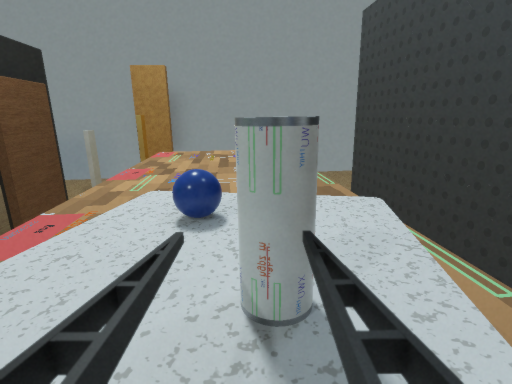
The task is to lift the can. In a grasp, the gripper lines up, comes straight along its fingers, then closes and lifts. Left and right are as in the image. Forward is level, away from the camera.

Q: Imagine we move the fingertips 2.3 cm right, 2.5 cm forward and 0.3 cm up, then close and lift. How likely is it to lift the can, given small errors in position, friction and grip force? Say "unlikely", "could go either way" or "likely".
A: could go either way
